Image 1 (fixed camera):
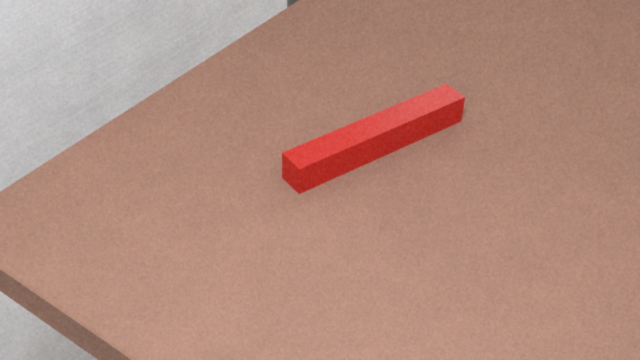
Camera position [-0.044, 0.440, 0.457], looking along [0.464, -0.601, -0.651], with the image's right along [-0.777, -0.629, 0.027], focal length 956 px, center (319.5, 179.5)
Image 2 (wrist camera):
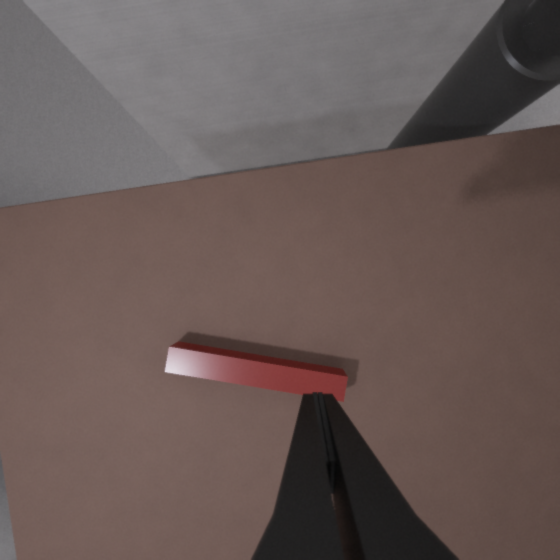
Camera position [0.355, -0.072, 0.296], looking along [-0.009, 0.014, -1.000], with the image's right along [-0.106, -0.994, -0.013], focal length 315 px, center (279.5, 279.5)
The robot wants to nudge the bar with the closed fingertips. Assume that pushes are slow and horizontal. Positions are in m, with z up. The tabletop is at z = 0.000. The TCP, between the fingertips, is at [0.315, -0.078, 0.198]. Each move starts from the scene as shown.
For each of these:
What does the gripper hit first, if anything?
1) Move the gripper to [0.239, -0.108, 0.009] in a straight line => The bar
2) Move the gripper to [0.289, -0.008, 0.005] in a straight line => The bar
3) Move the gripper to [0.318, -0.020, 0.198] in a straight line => Nothing
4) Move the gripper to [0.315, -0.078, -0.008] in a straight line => The table
